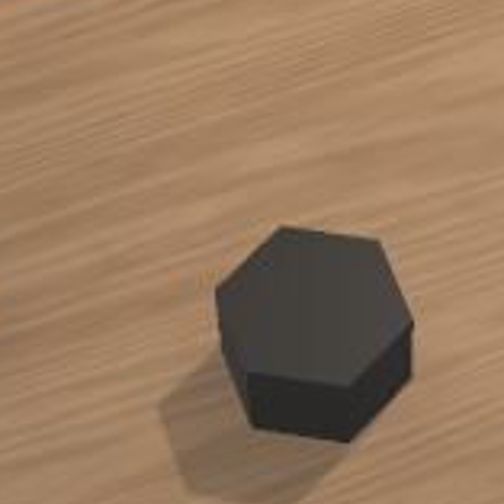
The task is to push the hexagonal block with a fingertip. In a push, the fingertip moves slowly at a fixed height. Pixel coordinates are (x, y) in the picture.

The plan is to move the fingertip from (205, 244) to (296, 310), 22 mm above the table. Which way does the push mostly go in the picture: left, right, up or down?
right

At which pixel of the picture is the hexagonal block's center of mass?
(314, 334)

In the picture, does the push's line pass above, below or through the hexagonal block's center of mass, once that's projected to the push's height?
Through it

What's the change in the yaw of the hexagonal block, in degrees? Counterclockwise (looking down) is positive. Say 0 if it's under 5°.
0
